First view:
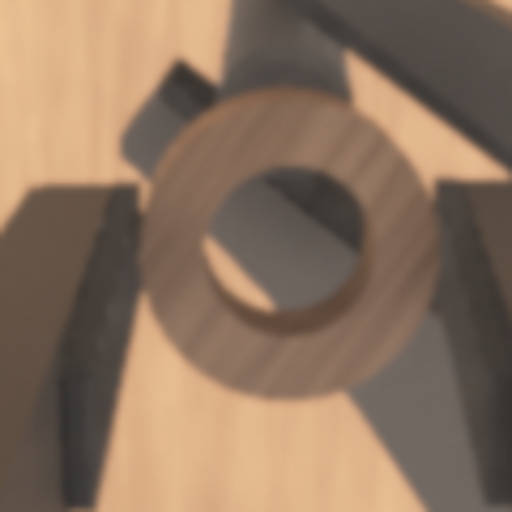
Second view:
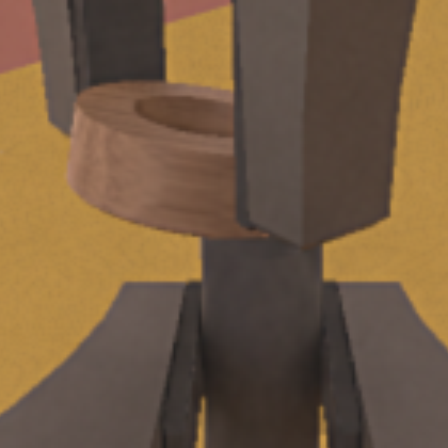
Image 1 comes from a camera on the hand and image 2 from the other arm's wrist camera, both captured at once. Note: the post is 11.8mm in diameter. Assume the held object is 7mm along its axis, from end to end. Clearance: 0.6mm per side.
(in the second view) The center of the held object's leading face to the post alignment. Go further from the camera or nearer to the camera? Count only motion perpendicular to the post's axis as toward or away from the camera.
Further
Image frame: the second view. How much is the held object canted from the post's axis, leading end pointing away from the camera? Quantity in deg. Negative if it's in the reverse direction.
-2
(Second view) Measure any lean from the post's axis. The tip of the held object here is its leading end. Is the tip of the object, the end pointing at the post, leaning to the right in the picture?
No
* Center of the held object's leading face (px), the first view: (284, 229)
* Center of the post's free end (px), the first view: (285, 116)
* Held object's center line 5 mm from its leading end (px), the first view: (288, 244)
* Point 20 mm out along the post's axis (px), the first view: (286, 202)
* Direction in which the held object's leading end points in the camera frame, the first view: [-0.07, 0.01, 1.00]
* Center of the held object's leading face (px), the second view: (192, 191)
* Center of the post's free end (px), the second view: (261, 223)
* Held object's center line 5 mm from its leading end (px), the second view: (200, 139)
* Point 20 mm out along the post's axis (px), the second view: (261, 18)
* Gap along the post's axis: 5 mm
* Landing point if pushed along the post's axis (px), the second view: (193, 242)
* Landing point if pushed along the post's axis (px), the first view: (284, 207)
